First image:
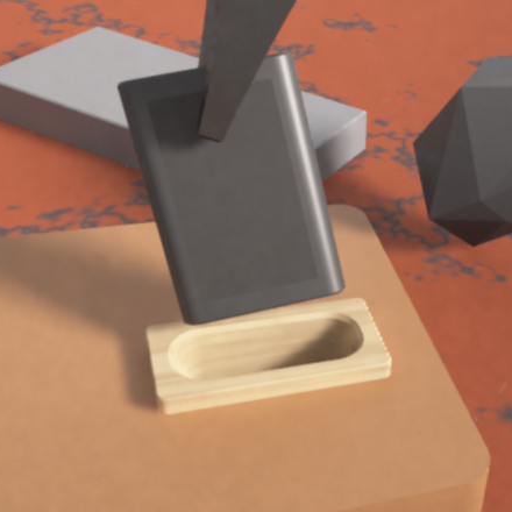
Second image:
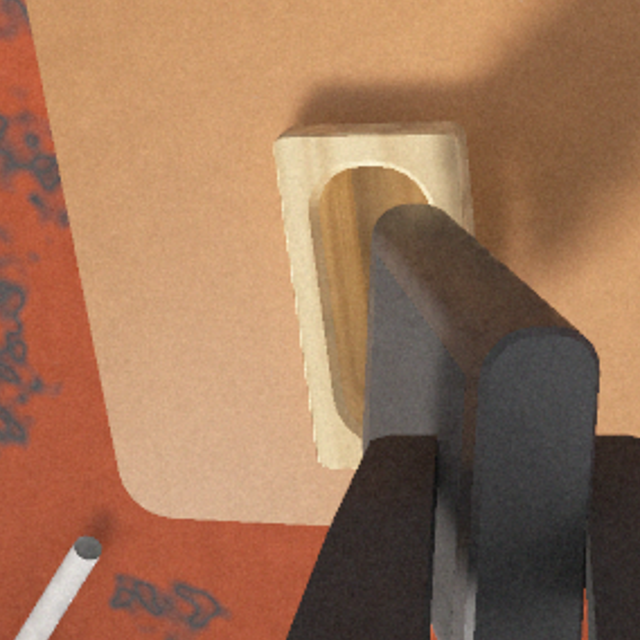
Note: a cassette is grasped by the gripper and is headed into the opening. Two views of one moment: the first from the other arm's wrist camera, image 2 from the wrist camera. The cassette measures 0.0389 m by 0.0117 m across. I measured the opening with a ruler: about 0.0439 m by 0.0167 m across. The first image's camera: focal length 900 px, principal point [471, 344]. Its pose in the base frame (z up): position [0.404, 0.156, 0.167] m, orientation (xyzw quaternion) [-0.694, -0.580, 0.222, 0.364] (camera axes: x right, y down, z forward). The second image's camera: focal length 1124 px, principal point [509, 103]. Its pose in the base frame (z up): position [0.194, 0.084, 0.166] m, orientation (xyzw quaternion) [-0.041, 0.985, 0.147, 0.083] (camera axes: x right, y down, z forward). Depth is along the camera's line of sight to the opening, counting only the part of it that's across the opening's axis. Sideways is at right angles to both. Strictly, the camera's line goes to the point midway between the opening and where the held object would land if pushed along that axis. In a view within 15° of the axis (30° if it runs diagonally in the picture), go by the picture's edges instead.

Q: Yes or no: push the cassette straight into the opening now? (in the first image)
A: No. Tilt the cassette's tail end 12° to the right and 27° nearer to the camera, pivoting on its leading end. Turn it 9° anticlockwise, as seen from its tail end. Shift the cassette 5.6 mm nearer to the camera. Then slide it straight in.

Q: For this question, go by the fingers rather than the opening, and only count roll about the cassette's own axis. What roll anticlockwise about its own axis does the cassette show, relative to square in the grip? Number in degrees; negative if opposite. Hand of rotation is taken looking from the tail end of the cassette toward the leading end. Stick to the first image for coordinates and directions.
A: -3
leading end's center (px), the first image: [266, 305]
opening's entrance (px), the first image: [268, 343]
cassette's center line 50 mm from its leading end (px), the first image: [212, 94]
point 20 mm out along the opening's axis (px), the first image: [266, 276]
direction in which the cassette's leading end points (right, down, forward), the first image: [0.18, 0.94, 0.28]
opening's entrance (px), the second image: [383, 310]
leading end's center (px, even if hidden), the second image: [407, 340]
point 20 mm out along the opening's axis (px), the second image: [339, 381]
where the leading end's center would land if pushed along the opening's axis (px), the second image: [420, 315]
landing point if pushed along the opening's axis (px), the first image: [267, 329]

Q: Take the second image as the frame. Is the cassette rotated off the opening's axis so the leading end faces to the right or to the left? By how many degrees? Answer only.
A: left, 19°

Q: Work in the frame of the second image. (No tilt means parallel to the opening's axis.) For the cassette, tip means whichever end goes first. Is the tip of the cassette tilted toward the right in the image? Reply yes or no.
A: no
